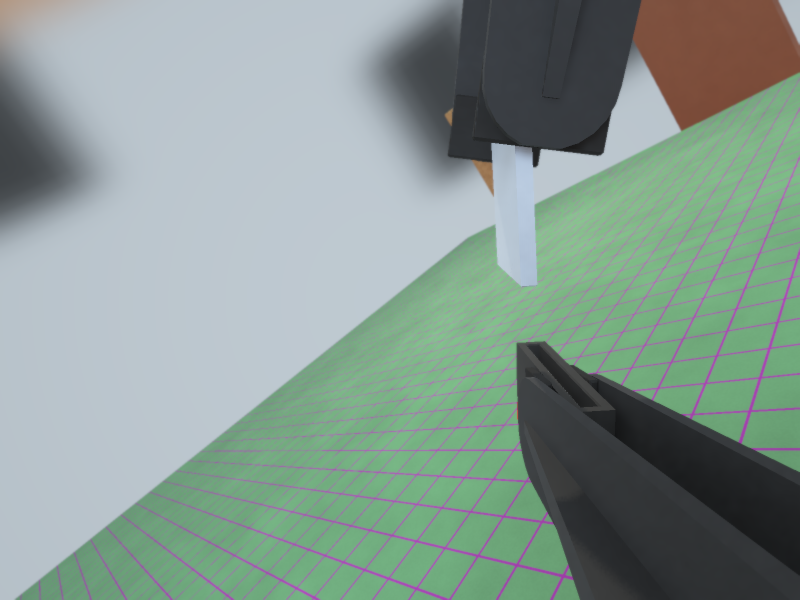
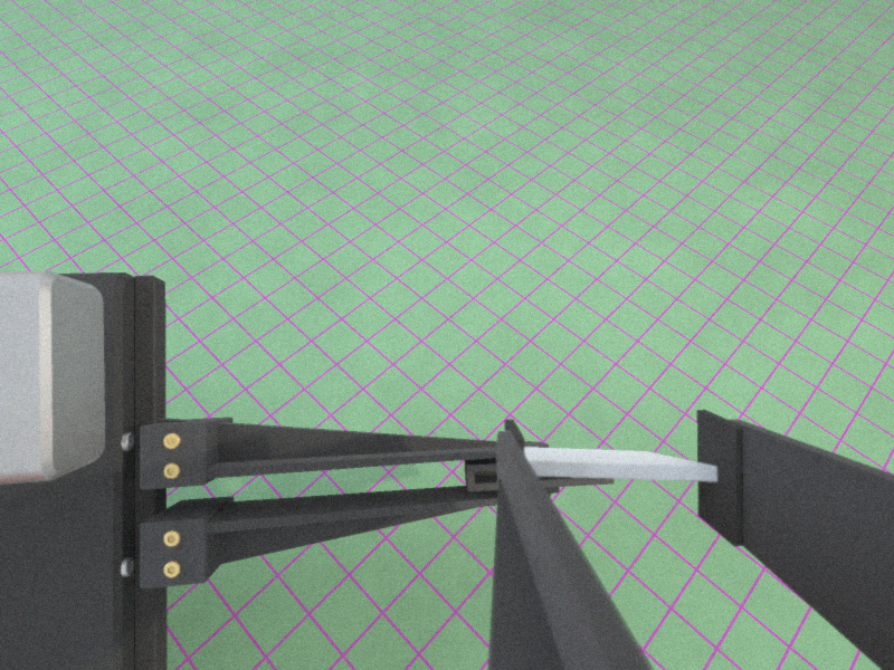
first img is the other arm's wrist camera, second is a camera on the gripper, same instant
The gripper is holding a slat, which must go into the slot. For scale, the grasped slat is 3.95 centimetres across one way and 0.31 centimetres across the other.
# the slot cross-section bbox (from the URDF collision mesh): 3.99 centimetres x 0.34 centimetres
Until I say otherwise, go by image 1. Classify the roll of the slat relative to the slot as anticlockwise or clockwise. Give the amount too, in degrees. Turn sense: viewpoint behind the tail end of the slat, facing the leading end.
5 deg clockwise
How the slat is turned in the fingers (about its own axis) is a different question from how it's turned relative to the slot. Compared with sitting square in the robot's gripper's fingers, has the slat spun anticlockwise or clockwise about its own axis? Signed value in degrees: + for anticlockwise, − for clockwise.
-5
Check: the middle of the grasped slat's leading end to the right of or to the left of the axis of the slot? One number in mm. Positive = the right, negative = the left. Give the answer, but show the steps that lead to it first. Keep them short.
Leading end at x=514, y=273, slot at x=556, y=370
Gap along the axis ≈ 22.0 mm
Pushed straight in, it lands at x=514, y=364
Its miss has a component of 41.9 px to the left
Scale that way ≈ 4.43 px/mm
Offset = 41.9 / 4.43 = 9.5 mm
Answer: -9.5
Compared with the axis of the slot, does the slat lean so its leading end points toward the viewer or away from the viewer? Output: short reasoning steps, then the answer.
If it were straight, the slat would be seen about 80° from end-on
It's seen about 82° from end-on
Its tail end leans 82 - 80 = 2° away from the viewer, so its leading end points toward the viewer
Answer: Toward
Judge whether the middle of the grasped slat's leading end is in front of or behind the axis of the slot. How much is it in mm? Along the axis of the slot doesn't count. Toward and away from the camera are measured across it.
2.6 mm behind
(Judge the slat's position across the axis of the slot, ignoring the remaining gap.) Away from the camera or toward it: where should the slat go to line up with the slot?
Toward it
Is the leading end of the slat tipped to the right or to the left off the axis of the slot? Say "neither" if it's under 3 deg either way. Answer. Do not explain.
neither
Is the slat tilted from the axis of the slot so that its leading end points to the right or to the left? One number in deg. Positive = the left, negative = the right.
-2
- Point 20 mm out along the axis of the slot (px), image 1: x=557, y=284
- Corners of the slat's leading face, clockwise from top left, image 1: x=497, y=265, x=509, y=264, x=537, y=286, x=521, y=287
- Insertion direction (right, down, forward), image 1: [0.05, 0.98, 0.21]
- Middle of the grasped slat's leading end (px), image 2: x=572, y=454
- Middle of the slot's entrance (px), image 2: x=540, y=474
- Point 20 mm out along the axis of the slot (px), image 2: x=553, y=486
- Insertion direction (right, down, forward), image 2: [-0.01, 0.09, 1.00]
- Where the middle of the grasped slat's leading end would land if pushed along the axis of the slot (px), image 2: x=555, y=445
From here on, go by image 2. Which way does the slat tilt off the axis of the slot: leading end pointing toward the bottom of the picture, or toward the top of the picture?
Down
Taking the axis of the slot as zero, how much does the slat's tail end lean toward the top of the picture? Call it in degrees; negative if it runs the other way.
2
